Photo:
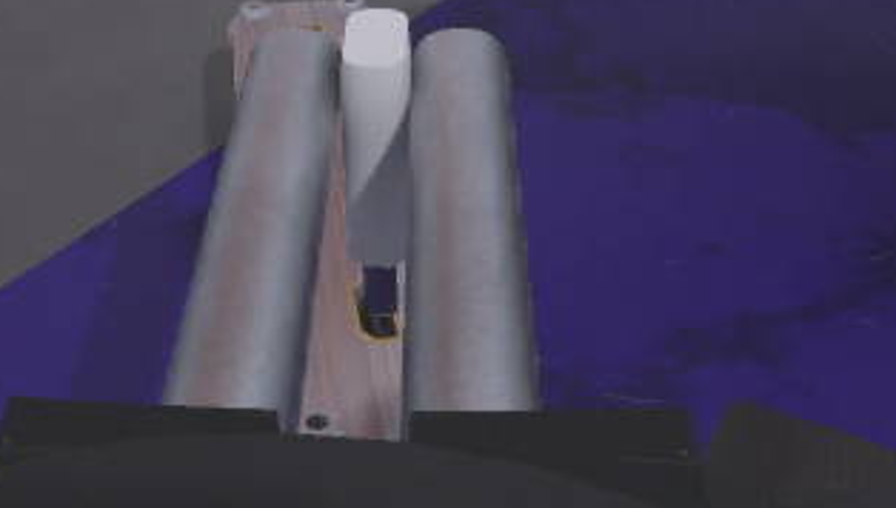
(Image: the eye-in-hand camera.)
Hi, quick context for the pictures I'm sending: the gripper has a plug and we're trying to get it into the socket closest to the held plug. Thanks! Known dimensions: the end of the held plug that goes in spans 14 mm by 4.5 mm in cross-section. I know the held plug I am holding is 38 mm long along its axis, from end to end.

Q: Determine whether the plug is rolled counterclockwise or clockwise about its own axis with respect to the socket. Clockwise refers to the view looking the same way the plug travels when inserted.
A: clockwise
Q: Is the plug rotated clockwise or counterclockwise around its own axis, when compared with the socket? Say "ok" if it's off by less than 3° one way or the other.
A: clockwise
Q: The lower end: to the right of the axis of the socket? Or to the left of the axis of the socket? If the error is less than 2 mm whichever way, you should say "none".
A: none
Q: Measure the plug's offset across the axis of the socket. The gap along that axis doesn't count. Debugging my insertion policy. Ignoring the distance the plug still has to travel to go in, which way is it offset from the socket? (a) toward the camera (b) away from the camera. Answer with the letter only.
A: a
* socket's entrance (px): (374, 309)
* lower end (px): (382, 285)
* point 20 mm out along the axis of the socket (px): (370, 196)
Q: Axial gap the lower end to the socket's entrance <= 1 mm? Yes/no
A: no
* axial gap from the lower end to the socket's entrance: 13 mm
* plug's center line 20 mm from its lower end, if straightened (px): (379, 159)
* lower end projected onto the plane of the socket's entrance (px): (384, 361)
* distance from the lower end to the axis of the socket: 13 mm
